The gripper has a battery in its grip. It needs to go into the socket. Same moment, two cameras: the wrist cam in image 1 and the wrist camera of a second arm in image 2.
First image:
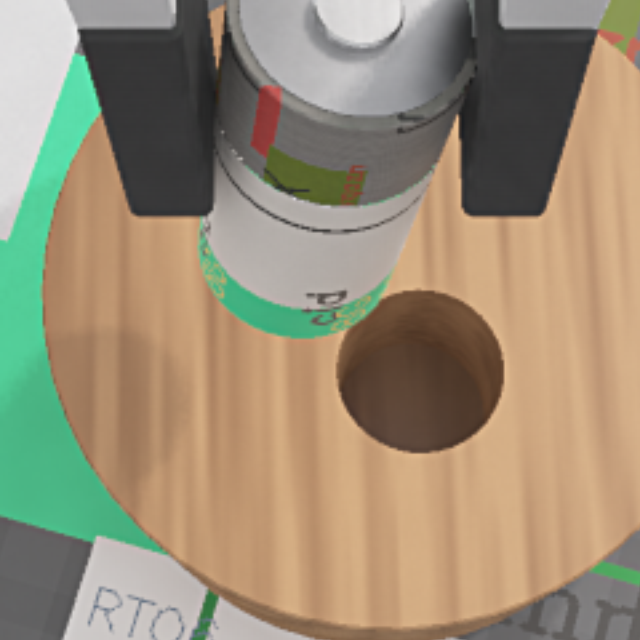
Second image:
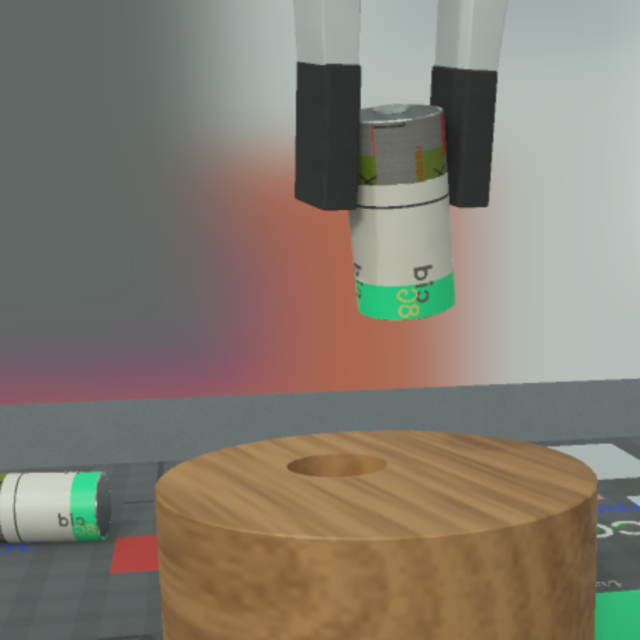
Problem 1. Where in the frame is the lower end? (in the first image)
x=296, y=250
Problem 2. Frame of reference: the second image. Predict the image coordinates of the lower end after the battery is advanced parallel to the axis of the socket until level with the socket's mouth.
x=408, y=461
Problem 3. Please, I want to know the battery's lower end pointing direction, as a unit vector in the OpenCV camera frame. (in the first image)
[-0.15, 0.35, 0.92]
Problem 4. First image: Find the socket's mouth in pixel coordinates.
x=420, y=370
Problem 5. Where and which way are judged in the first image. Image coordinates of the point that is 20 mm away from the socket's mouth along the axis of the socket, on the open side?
x=427, y=338
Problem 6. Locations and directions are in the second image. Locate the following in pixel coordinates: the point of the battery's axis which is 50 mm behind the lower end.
x=390, y=112
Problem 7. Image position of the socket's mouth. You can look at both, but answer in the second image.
x=337, y=464
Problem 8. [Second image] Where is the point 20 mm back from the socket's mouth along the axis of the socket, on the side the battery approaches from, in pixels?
x=335, y=391
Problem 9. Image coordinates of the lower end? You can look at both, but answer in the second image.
x=406, y=305
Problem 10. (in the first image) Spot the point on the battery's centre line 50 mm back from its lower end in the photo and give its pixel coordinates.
x=357, y=14
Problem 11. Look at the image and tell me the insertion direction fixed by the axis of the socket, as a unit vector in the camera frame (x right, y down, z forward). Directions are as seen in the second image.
[0.01, 0.98, 0.21]
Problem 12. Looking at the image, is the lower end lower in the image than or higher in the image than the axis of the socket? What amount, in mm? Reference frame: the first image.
higher, 5.9 mm
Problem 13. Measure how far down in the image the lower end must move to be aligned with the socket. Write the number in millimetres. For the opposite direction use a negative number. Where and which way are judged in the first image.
5.9
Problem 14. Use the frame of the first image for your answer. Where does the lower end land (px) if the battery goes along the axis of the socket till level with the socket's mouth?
x=305, y=335
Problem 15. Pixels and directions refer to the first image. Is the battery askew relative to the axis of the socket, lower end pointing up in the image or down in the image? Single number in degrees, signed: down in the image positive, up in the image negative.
9
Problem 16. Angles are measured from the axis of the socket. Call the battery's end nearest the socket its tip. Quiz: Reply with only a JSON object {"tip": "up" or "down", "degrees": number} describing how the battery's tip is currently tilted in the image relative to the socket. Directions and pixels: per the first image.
{"tip": "down", "degrees": 9}
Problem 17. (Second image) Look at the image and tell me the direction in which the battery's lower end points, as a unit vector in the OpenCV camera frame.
[0.07, 0.91, 0.41]
